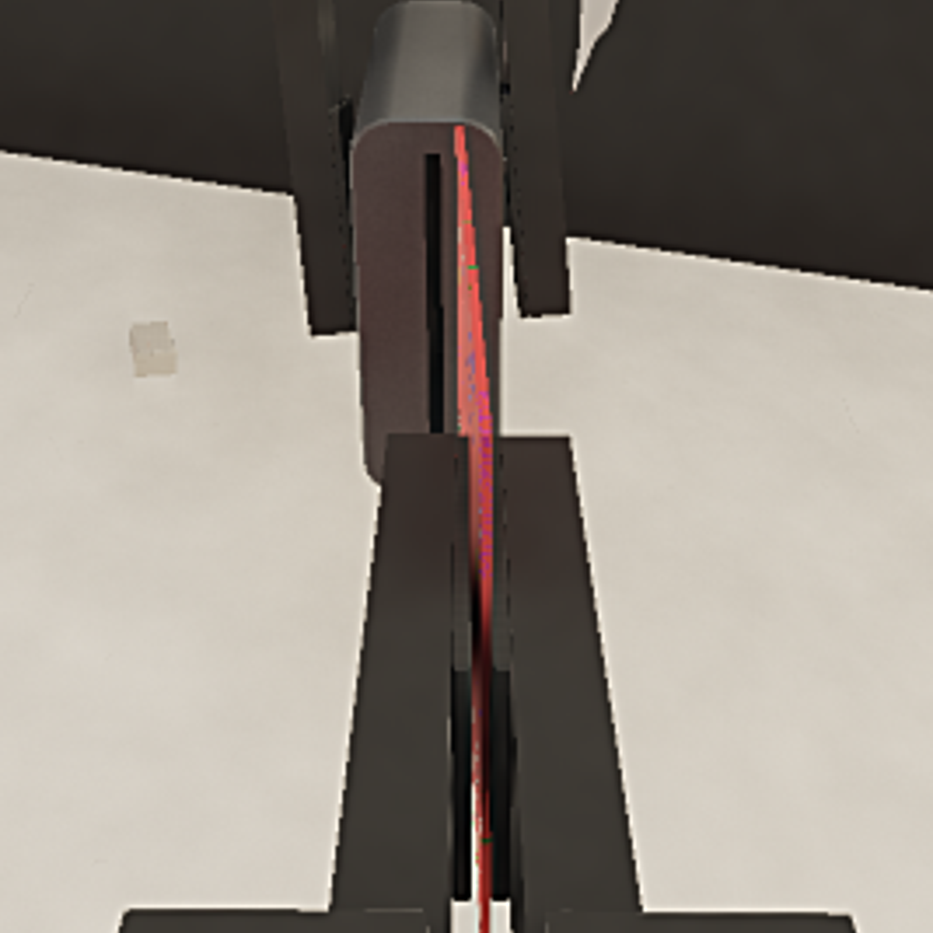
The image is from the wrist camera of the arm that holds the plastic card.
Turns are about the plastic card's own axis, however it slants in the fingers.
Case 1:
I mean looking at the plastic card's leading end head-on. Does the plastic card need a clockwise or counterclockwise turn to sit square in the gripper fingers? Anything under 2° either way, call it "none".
none

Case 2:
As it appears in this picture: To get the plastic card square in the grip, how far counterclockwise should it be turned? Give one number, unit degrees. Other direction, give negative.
-0.1

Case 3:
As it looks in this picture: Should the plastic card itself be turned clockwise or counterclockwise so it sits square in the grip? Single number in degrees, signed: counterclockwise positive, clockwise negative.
-0.1

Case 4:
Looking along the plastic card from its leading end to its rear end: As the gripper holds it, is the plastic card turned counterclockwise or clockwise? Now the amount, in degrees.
0.1° clockwise
